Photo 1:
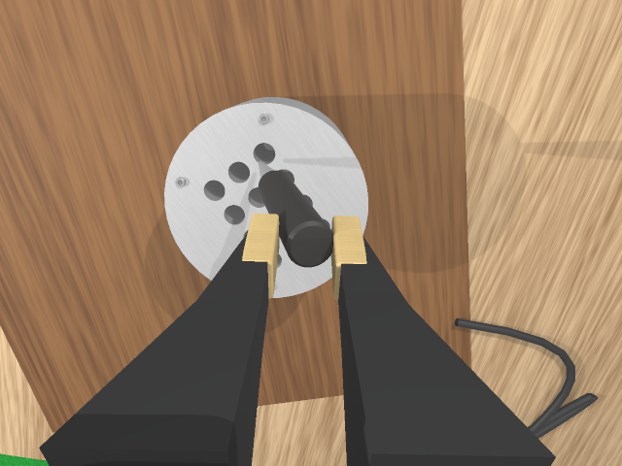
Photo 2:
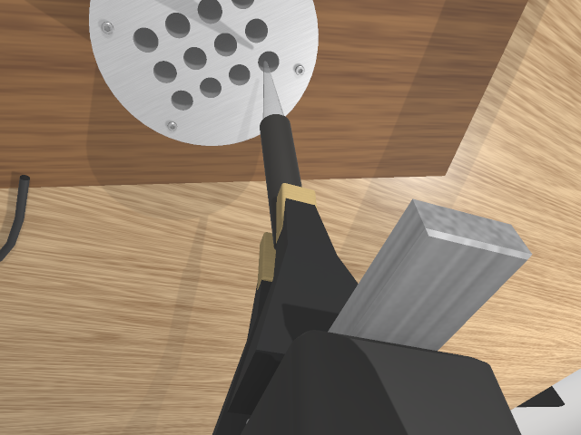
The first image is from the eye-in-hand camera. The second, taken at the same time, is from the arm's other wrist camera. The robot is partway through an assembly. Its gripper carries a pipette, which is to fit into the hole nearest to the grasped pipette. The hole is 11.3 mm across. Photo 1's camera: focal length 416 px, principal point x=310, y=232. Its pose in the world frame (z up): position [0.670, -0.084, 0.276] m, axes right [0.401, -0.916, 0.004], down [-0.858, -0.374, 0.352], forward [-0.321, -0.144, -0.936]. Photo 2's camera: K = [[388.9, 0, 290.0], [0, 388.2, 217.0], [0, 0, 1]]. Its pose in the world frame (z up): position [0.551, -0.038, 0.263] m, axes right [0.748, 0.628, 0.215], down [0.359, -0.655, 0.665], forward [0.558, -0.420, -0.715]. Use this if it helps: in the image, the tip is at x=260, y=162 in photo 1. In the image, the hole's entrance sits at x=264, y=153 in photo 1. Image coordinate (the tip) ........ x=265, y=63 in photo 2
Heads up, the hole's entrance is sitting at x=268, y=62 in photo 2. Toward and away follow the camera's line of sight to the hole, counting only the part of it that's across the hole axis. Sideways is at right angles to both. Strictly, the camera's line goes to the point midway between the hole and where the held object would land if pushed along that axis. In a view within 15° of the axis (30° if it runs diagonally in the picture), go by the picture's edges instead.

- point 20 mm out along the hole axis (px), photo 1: x=260, y=161
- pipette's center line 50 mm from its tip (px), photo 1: x=276, y=189
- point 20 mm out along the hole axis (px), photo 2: x=275, y=77
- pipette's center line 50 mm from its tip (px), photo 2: x=275, y=131
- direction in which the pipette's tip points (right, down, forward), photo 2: [-0.13, -0.82, 0.56]
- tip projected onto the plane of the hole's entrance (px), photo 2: x=263, y=58
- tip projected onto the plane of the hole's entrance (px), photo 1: x=261, y=160
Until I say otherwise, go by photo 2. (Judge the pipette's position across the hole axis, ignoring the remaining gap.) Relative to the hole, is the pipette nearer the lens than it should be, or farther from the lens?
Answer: Nearer
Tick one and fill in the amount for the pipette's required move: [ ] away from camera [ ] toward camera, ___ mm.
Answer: Away from camera, 3.2 mm
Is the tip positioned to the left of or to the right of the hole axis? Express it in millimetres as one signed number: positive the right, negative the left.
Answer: -1.7
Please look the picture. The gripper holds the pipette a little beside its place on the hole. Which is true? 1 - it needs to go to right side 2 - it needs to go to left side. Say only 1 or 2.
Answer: 1
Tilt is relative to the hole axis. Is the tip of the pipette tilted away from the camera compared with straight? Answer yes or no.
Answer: no
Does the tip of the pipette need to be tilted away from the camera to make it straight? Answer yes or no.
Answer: yes
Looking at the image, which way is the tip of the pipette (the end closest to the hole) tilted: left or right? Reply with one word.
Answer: right
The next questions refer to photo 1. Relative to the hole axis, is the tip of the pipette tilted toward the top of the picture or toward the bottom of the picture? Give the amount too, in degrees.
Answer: up, 1.1°
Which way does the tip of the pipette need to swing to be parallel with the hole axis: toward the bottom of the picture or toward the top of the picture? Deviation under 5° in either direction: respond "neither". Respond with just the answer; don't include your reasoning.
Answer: neither
